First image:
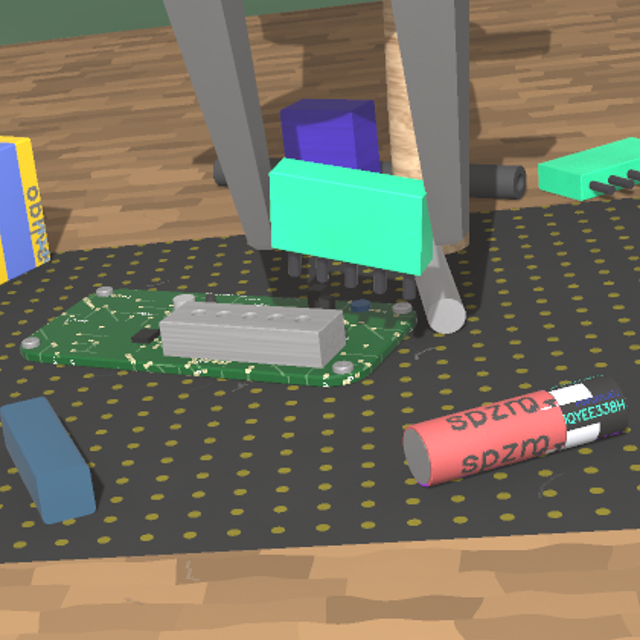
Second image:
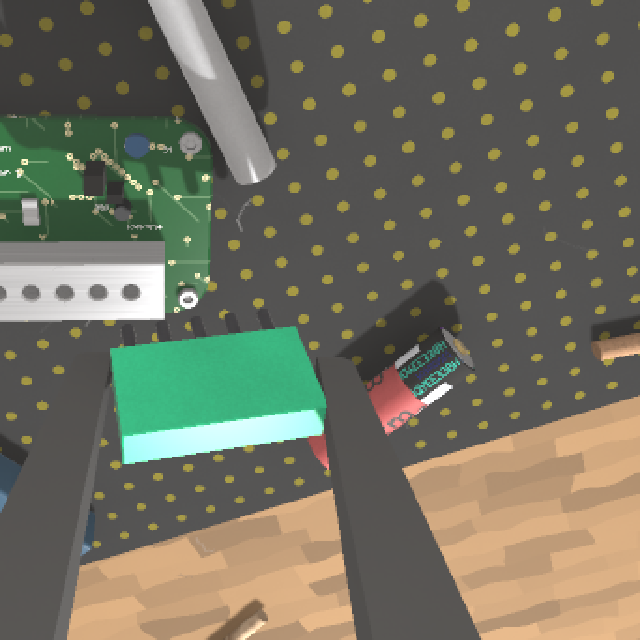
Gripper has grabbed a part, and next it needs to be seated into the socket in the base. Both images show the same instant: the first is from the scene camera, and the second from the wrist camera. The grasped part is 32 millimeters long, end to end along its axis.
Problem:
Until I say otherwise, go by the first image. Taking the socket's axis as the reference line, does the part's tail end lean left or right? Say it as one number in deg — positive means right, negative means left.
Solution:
4

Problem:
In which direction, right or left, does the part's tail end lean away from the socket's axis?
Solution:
Right
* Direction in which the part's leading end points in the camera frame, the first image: [0.09, 0.85, 0.52]
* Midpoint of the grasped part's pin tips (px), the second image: (196, 320)

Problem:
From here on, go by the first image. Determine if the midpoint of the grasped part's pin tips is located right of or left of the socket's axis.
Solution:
Right

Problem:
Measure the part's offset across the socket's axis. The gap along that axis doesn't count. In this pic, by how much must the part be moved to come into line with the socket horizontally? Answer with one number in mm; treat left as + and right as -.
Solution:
+28.0 mm

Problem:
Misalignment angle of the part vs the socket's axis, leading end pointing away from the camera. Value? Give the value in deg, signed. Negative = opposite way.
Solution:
11

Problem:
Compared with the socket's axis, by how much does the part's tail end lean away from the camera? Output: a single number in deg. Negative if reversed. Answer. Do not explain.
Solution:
-11

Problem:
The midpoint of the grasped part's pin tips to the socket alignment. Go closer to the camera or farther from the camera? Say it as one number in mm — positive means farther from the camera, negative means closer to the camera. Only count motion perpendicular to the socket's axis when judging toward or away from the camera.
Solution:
14.6

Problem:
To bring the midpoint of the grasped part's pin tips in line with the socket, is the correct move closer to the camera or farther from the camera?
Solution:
Farther
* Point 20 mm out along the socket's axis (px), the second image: (52, 345)
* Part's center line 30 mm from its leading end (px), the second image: (224, 427)
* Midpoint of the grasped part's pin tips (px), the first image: (351, 285)
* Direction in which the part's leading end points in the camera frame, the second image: [-0.21, -0.56, 0.80]
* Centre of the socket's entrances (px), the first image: (249, 315)
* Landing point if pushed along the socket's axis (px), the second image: (194, 294)
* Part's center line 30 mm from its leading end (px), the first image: (350, 183)
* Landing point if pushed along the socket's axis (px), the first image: (354, 323)
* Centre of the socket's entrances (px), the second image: (64, 293)
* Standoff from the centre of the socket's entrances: 10.8 mm
